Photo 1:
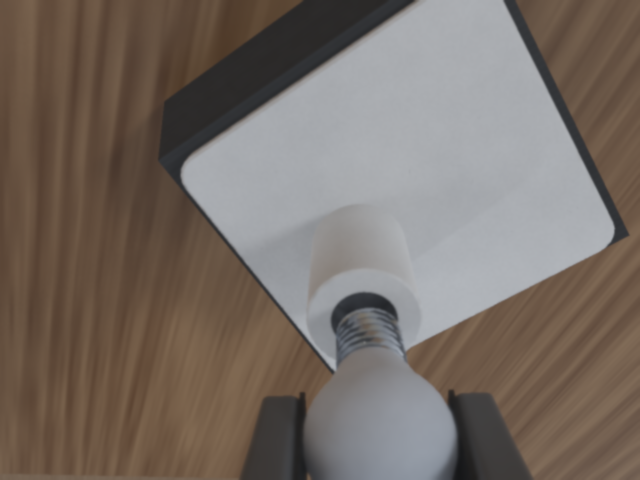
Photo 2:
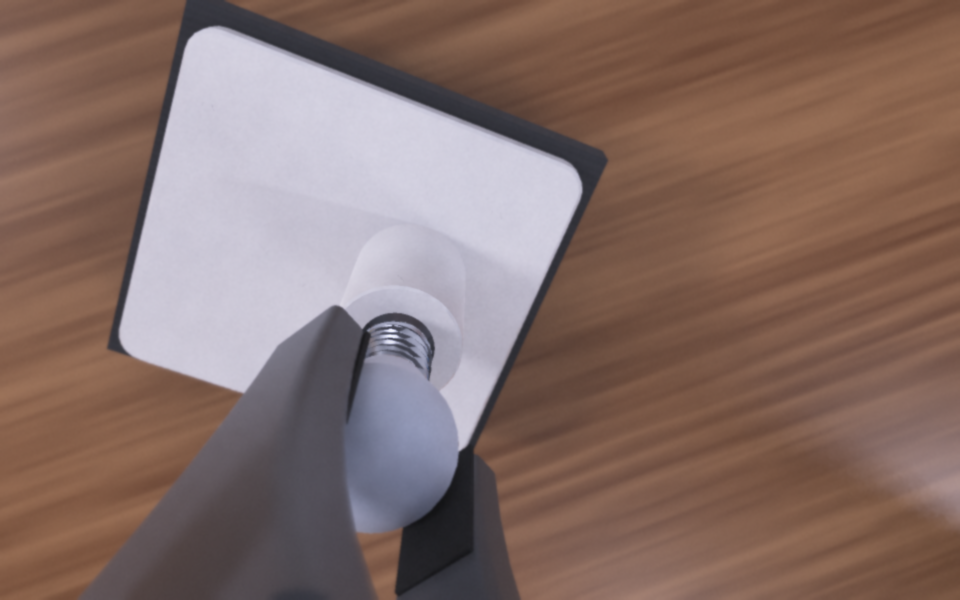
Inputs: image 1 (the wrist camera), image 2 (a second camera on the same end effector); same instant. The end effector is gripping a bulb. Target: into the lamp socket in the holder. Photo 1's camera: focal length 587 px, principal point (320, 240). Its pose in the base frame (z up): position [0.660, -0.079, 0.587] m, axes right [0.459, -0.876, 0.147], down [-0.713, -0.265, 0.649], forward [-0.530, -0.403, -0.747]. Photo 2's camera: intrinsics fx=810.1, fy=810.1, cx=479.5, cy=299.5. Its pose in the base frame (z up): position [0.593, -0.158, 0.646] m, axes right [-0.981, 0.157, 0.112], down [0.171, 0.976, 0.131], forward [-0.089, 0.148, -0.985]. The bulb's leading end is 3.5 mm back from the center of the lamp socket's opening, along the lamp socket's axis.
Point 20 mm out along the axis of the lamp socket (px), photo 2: (382, 415)
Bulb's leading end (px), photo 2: (394, 353)
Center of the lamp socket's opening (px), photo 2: (396, 347)
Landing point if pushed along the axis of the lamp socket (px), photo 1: (367, 323)

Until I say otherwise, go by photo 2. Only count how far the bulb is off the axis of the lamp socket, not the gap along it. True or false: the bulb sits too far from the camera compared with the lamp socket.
False

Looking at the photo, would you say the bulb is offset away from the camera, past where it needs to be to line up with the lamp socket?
No
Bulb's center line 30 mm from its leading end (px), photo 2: (370, 467)
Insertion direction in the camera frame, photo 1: [0.02, -0.44, 0.90]
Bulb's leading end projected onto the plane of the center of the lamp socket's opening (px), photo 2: (396, 342)
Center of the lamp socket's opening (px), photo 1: (364, 320)
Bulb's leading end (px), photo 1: (368, 334)
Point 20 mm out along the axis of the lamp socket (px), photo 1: (370, 394)

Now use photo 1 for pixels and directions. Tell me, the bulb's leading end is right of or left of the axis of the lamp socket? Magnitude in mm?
Right, 0.5 mm
